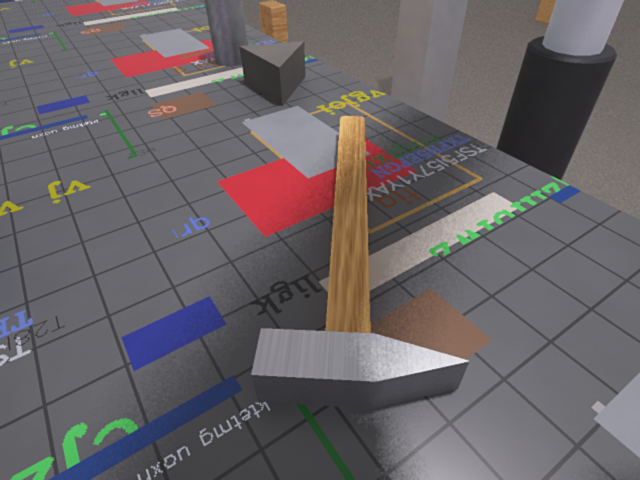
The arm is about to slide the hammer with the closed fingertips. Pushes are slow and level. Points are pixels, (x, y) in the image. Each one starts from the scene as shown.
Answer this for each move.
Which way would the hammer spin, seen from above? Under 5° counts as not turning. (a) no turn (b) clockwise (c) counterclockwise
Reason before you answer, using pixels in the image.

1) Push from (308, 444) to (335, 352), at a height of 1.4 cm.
Center of mass: (342, 335)
The line of the push goes through the center of mass.
That leaves almost no lever to turn it.
Answer: a

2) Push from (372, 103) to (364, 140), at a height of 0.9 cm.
Center of mass: (342, 335)
Looking along the push, its line passes 1.0 cm right of the center of mass.
The fingertip meets that side 55° from head-on, so it slides along it, and the force ends up near the center of mass.
Answer: a
